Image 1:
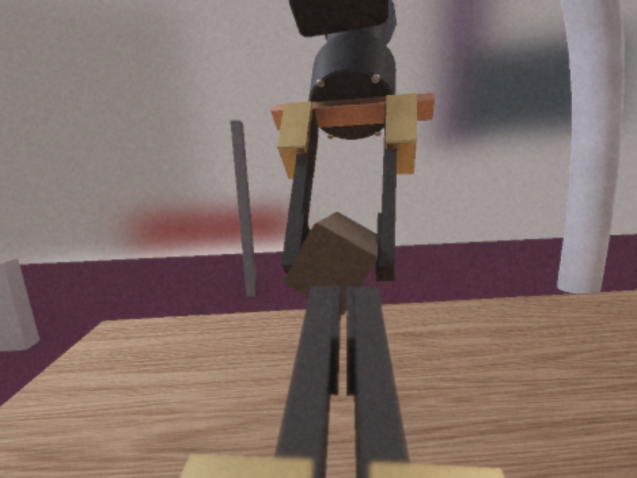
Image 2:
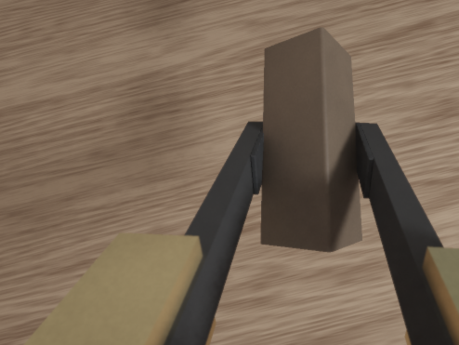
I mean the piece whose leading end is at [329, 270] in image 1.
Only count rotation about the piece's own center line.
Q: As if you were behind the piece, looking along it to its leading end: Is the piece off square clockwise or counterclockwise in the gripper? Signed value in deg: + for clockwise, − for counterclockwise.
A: -30
